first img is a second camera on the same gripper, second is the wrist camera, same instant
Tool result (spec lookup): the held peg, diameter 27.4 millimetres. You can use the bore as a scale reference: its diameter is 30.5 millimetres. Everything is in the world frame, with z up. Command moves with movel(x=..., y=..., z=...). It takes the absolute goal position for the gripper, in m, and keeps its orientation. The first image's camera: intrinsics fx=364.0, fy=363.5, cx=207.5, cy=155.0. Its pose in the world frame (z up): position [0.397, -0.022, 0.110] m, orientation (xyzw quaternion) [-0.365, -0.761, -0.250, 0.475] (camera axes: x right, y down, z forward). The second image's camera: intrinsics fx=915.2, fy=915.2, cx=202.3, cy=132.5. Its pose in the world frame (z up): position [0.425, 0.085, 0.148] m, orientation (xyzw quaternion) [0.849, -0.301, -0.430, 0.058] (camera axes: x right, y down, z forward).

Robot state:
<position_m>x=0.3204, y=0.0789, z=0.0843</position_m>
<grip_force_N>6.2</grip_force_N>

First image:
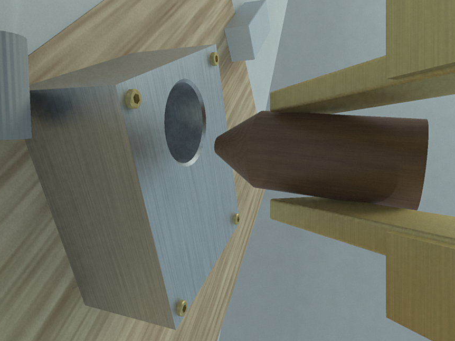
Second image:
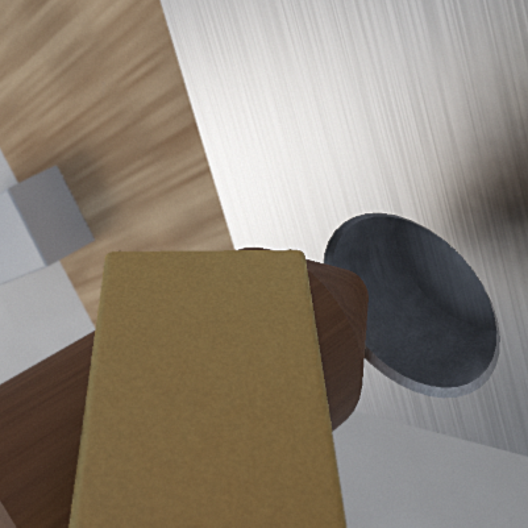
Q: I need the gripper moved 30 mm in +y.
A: movel(x=0.3204, y=0.1089, z=0.0843)
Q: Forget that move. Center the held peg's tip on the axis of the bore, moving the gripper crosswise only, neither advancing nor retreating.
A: movel(x=0.3162, y=0.0712, z=0.0843)
